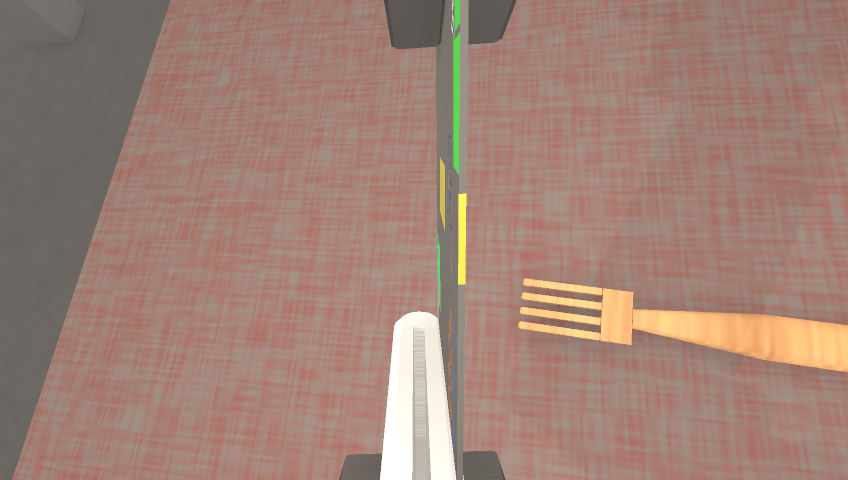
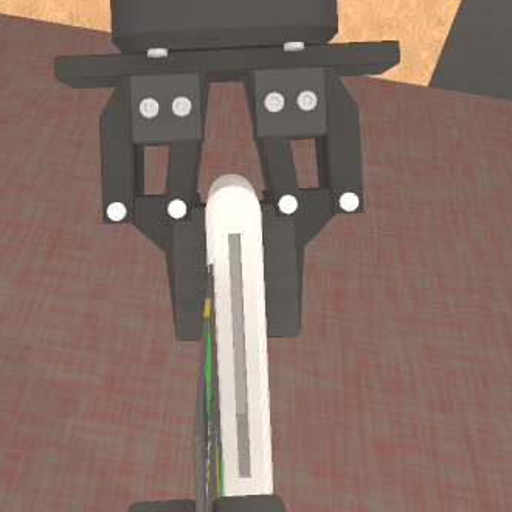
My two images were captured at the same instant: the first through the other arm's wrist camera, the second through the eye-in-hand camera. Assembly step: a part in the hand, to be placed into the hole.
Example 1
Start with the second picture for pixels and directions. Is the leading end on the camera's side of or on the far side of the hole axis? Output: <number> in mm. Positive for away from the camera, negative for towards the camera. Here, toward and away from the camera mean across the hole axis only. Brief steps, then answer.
The second picture: leading end at [216, 381], hole at [239, 356]
The first picture: leading end at [446, 376], hole at [420, 394]
Let g be the gap along the axis, d the offset away from the second picture's camera, and s the offset to the right in the second picture
s ≈ -5.3 mm
In the second picture it looks 5.3 mm out along the axis: 0.32 g + 0.94 d + 0.05 s = 5.3
In the first picture it looks 3.4 mm out along the axis: 0.81 g + 0.58 d + 0.02 s = 3.4
Solving: g = 0.1 mm, d = 5.9 mm
=> 5.9
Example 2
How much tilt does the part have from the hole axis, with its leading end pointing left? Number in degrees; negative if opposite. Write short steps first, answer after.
Leading end at [216, 381]
30 mm back along its center line: [215, 443]
If it were straight, that would be at [214, 443]
The difference has a component of 0.2 px right
At about 5.43 px/mm, that's 0.2 / 5.43 = 0.0 mm
Its back end leans asin(0.0 / 30) = 0° that way
=> 0
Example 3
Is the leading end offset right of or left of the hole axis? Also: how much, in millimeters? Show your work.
Leading end at [216, 381], hole at [239, 356]
Gap along the axis ≈ 0.2 mm
Pushed straight in, it lands at [216, 381]
Its miss has a component of 23.3 px left
Scale that way ≈ 4.4 px/mm
Offset = 23.3 / 4.4 = 5.3 mm
=> left, 5.3 mm
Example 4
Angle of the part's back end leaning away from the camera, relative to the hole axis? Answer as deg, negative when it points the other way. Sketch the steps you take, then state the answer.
If it were straight, the part would be seen about 21° from end-on
It's seen about 21° from end-on
Its back end leans 21 - 21 = 0°
=> 0
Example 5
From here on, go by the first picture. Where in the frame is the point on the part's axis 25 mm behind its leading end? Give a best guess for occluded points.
[446, 259]
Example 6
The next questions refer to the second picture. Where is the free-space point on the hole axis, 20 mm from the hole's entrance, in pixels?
[241, 390]
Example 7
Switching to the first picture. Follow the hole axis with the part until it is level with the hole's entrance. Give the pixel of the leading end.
[446, 376]
